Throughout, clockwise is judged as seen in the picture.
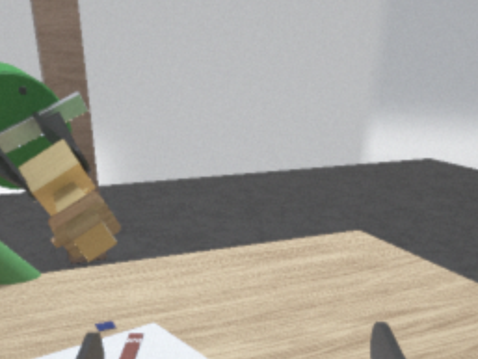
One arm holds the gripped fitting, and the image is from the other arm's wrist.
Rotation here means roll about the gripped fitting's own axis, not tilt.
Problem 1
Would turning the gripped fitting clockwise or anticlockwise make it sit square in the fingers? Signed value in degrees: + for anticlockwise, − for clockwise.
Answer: -8.2
